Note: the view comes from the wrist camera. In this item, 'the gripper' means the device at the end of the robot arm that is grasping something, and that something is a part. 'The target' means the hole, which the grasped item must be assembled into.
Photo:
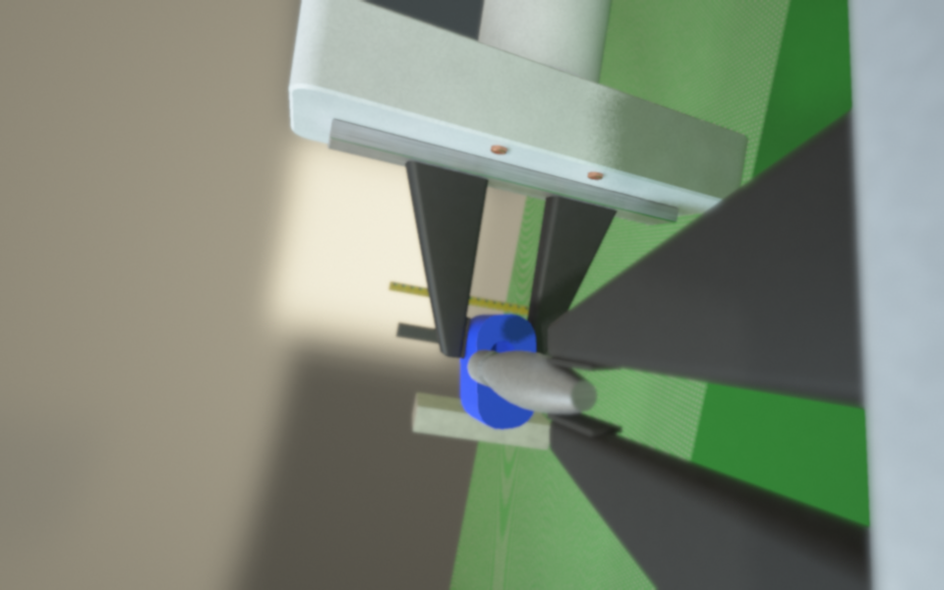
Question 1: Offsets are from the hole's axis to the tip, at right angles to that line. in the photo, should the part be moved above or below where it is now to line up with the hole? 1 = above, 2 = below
1
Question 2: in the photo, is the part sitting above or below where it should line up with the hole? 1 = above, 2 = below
2
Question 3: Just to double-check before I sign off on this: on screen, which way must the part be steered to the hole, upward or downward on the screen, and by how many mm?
Upward, 4.4 mm
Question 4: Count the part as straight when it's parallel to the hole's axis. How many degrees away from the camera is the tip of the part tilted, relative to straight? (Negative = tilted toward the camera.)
3°
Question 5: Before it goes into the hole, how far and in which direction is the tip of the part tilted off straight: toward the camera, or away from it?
3° away from the camera
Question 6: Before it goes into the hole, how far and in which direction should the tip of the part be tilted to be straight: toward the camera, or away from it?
3° toward the camera
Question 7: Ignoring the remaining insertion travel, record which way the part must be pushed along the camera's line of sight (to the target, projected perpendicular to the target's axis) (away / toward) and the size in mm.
Away, 15.3 mm
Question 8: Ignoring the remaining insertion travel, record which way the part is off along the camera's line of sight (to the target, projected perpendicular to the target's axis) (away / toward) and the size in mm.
Toward, 15.3 mm
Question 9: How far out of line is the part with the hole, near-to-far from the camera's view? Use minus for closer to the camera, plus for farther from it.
-15.3 mm
